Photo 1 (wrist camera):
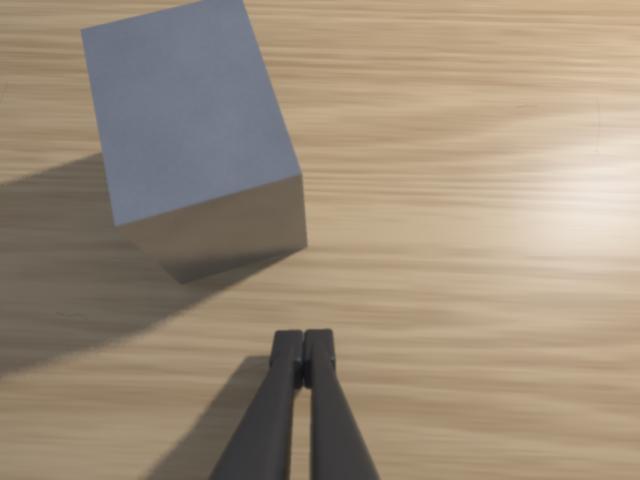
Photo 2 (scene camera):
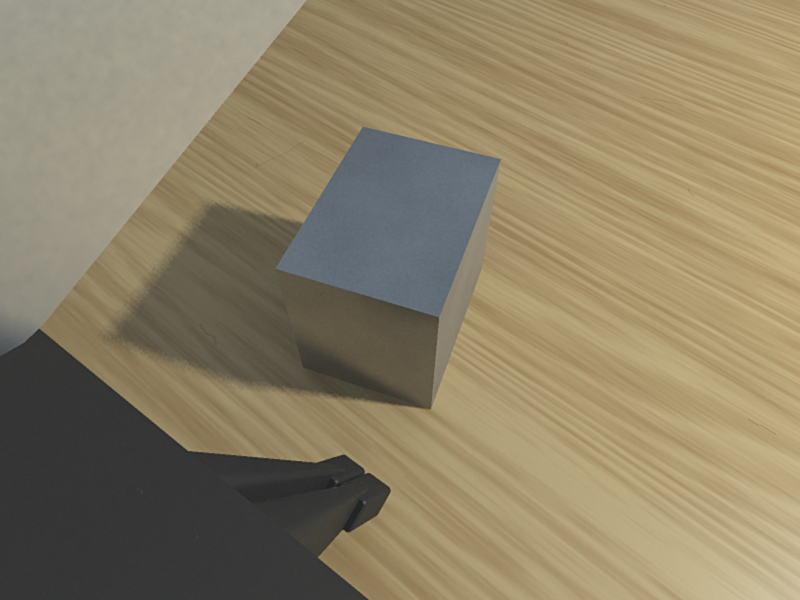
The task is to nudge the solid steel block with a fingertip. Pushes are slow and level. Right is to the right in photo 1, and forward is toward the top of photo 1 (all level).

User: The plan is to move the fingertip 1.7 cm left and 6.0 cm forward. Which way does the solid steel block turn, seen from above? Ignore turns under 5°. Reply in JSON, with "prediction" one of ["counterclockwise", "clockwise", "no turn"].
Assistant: {"prediction": "counterclockwise"}

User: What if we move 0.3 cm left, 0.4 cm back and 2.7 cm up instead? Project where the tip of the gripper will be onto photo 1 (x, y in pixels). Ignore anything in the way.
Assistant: (288, 344)

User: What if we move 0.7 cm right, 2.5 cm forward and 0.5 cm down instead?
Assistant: (327, 270)
